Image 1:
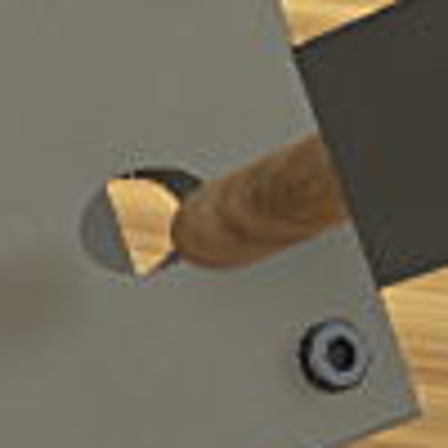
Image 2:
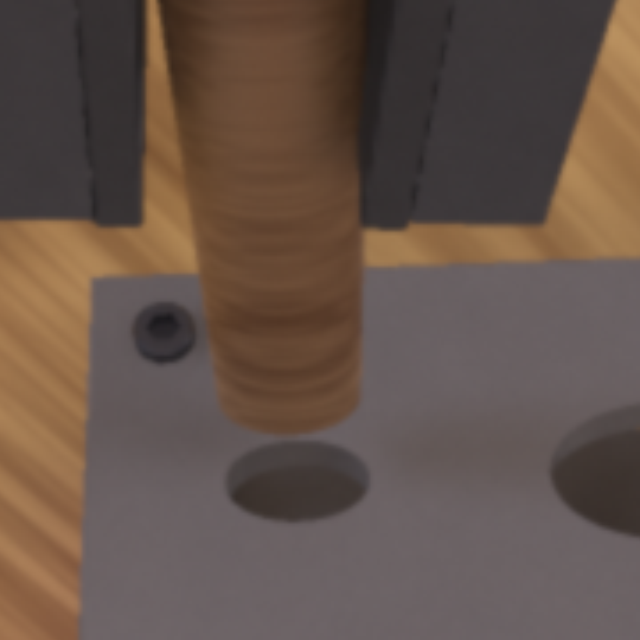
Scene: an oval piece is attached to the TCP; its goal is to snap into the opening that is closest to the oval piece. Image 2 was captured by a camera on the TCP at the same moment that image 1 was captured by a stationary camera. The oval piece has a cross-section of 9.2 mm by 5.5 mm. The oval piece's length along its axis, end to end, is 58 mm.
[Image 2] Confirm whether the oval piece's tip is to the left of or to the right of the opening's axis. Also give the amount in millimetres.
0.1 mm left

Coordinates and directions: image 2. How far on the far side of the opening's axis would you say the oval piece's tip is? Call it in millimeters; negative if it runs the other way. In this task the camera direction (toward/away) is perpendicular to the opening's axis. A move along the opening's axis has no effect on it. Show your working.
Image 2: leading end at (289, 398), opening at (297, 480)
Image 1: leading end at (230, 223), opening at (147, 220)
Let g be the gap along the axis, d the offset away from image 2's camera, and s the offset to the right in image 2
s ≈ -0.1 mm
In image 2 it looks 5.3 mm out along the axis: 0.44 g + 0.9 d = 5.3
In image 1 it looks 4.7 mm out along the axis: 0.53 g + 0.06 d - 0.85 s = 4.7
Solving: g = 8.5 mm, d = 1.7 mm
Final answer: 1.7

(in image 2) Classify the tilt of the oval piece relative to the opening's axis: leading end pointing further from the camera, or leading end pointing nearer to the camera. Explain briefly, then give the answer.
If it were straight, the oval piece would be seen about 29° from end-on
It's seen about 25° from end-on
Its tail end leans 29 - 25 = 4° nearer to the camera, so its leading end points further from the camera
Final answer: Further
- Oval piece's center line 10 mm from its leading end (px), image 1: (315, 184)
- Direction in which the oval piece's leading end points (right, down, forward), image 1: [-0.43, 0.20, 0.88]
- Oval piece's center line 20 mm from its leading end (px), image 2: (278, 241)
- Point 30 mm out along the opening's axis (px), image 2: (279, 231)
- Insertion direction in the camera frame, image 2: [0.07, 0.42, 0.91]
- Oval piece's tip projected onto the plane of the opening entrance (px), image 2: (293, 457)
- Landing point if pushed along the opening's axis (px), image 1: (159, 246)
